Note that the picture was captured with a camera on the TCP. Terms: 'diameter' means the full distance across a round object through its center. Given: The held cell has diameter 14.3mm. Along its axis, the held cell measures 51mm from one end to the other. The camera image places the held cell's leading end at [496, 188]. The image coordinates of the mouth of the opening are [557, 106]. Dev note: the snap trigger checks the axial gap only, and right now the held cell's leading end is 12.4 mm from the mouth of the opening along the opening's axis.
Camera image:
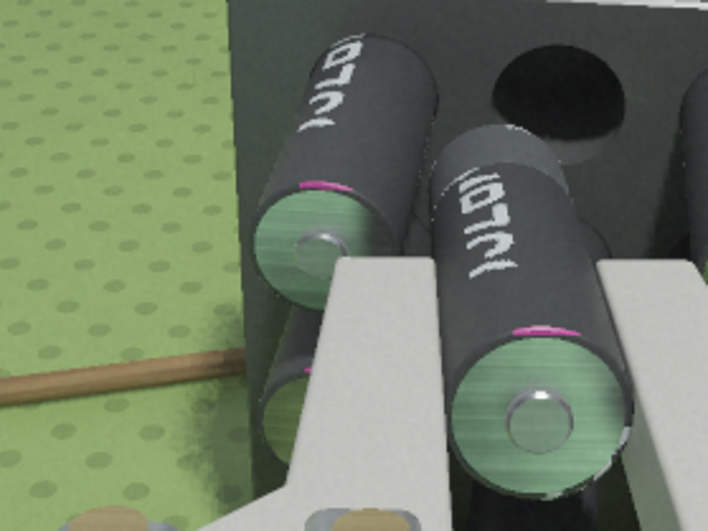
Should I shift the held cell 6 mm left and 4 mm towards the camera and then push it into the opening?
Not yet. That move goes the wrong way. Tilt the held cell's back end 7° left and 10° away from the camera, pivoting on its tip. Move the held cell 6 mm right and 4 mm towards the camera. Then slide it straight in.
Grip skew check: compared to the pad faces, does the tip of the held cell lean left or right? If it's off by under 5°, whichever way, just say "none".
none
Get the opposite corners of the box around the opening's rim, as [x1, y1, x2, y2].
[491, 44, 625, 165]
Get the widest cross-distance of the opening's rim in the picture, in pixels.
134 px
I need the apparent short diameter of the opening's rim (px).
120 px
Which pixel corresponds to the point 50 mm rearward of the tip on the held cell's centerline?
[538, 416]
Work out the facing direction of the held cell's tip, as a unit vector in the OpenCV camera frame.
[0.00, -0.32, 0.95]
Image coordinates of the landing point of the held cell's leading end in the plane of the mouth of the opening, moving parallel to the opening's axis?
[503, 134]
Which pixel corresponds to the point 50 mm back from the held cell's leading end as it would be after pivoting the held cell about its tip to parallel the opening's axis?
[450, 506]
